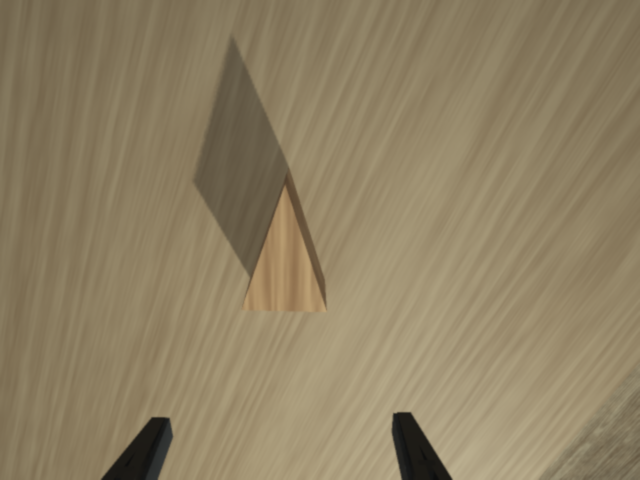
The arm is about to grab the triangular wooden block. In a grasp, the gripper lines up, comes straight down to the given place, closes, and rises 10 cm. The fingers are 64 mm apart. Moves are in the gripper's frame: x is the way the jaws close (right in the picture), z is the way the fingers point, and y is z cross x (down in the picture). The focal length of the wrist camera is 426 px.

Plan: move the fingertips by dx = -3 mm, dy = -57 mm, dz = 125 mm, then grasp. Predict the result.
The fingers miss it, and close on air.

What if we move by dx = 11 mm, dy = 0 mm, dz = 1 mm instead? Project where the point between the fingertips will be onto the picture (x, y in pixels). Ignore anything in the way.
(319, 422)

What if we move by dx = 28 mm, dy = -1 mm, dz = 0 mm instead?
(378, 418)

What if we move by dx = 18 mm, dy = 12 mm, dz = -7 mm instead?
(346, 473)

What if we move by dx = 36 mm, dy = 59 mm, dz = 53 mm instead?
(372, 428)
